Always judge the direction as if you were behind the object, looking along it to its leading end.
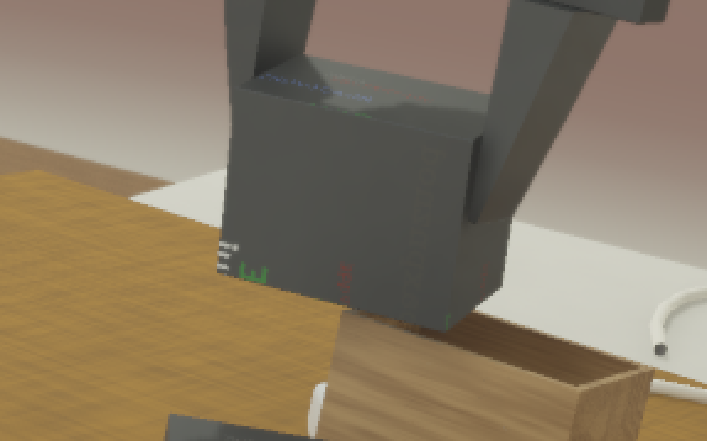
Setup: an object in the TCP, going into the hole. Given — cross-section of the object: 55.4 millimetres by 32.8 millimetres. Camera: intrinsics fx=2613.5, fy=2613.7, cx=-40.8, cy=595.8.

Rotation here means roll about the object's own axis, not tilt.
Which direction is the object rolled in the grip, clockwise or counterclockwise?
counterclockwise
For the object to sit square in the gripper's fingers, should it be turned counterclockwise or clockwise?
clockwise
